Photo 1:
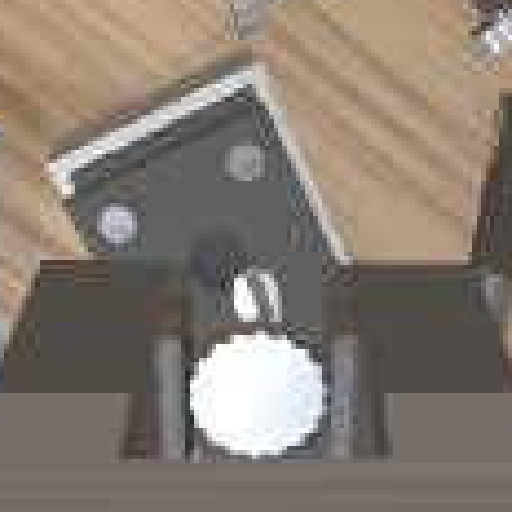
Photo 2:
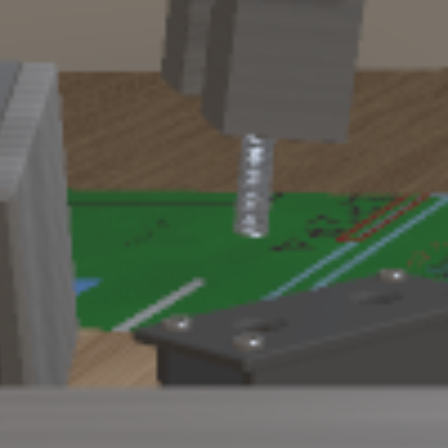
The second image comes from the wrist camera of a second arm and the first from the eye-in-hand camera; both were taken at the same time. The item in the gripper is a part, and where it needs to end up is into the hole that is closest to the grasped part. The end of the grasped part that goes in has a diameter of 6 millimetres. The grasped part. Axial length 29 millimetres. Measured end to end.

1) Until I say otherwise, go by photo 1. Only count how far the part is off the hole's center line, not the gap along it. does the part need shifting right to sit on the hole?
no
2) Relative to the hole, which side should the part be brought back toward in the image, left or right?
Left
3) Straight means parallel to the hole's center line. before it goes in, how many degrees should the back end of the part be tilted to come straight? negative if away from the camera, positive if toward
+3.8°
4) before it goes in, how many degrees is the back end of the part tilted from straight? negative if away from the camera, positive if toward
-3.8°
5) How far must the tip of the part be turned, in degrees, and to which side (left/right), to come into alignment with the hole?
6.5 degrees, left
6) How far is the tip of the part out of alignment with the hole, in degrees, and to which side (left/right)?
6.5 degrees, right
